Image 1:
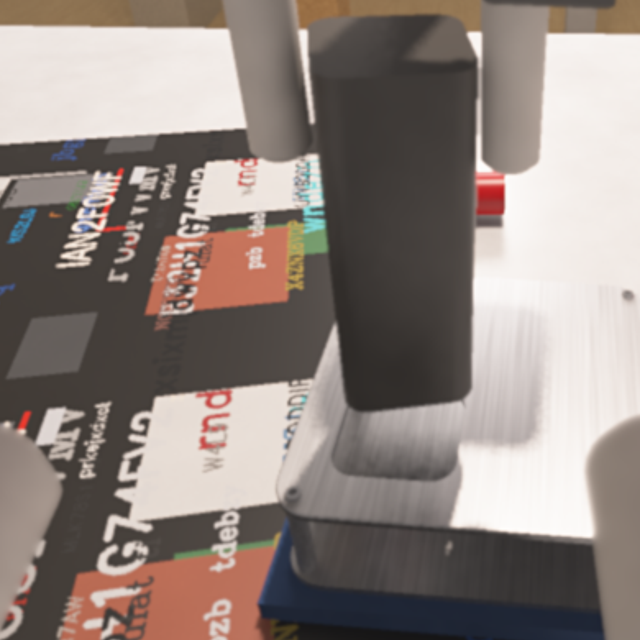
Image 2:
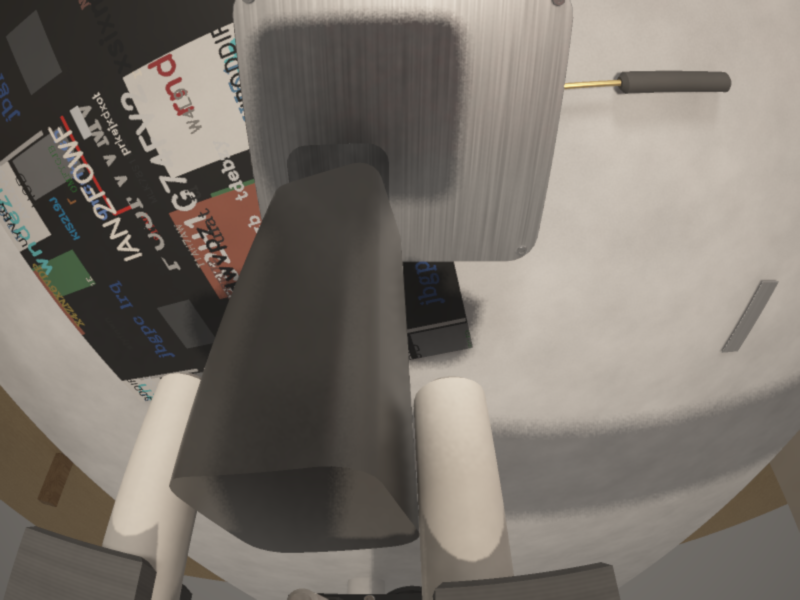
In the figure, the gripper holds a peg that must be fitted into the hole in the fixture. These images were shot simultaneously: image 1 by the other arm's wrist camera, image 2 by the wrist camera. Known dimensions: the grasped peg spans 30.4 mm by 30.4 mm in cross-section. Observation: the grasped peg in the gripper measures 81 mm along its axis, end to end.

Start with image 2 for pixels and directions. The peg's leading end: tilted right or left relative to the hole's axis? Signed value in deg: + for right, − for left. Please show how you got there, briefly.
Leading end at (337, 221)
50 mm back along its center line: (317, 360)
If it were straight, that would be at (312, 360)
The difference has a component of 4.2 px right
At about 5.38 px/mm, that's 4.2 / 5.38 = 0.8 mm
Its tail end leans asin(0.8 / 50) = 1° that way, so its leading end points left
Answer: -1

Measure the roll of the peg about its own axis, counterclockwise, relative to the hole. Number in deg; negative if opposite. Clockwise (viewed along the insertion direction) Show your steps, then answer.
Across its leading end, its midline runs from (287, 236) to (391, 207)
Matched to the hole, that would run from (283, 223) to (393, 220)
So it's rolled about 15° counterclockwise
Answer: 15

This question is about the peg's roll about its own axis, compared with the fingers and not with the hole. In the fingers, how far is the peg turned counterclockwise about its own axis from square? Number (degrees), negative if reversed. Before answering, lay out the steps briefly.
Across its leading end, its midline runs from (287, 236) to (391, 207)
Square in the fingers, that would run from (283, 223) to (393, 220)
So it's rolled about 15° counterclockwise
Answer: 15

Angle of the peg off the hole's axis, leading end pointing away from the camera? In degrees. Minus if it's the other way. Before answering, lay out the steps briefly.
Leading end at (337, 221)
50 mm back along its center line: (317, 360)
If it were straight, that would be at (312, 360)
The difference has a component of 1.0 px towards the camera
At about 3.52 px/mm, that's 1.0 / 3.52 = 0.3 mm
Its tail end leans asin(0.3 / 50) = 0° that way
Answer: 0

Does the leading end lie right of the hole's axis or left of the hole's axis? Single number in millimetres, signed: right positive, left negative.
1.5

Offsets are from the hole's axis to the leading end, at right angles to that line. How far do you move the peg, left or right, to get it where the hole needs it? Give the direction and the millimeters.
1.5 mm left

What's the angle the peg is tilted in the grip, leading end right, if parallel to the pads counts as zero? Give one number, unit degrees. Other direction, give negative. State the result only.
-1

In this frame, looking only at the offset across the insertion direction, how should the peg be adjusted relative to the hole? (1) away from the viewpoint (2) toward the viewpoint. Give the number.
1

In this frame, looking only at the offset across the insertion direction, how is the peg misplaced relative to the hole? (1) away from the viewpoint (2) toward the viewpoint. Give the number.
2
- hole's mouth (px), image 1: (400, 430)
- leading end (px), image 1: (404, 363)
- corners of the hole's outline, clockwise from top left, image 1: (353, 382), (467, 390), (453, 483), (325, 474)
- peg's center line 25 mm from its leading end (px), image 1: (401, 282)
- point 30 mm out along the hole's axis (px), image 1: (393, 344)
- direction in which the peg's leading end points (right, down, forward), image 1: [-0.03, 0.81, 0.59]
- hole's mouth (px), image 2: (339, 190)
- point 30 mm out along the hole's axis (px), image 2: (327, 242)
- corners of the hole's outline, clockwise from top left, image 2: (284, 146), (388, 143), (389, 232), (296, 234)
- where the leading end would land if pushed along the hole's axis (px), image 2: (345, 186)
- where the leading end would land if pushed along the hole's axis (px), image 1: (409, 426)

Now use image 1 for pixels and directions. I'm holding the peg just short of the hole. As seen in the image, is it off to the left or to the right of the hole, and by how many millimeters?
To the right, 2.3 mm

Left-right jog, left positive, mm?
2.3 mm

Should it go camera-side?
Yes.
